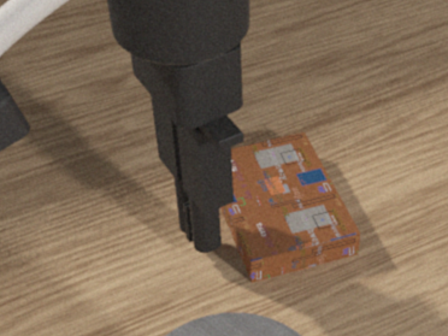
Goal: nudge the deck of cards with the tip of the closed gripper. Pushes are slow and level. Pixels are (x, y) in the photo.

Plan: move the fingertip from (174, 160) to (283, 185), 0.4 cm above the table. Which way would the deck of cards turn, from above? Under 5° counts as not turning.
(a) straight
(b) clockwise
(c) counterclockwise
b
